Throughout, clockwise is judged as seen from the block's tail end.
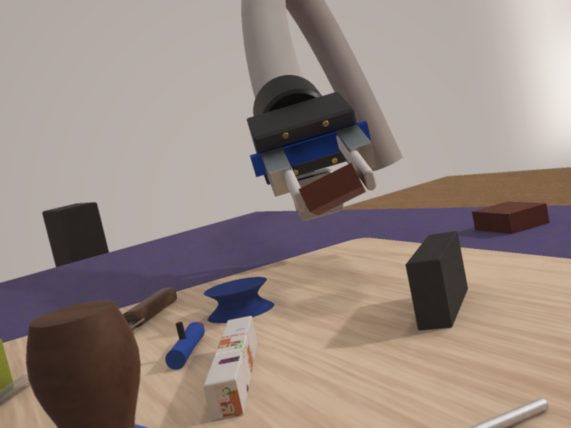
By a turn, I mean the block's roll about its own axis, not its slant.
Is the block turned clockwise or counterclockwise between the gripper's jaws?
Clockwise

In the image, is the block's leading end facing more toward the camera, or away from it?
Toward
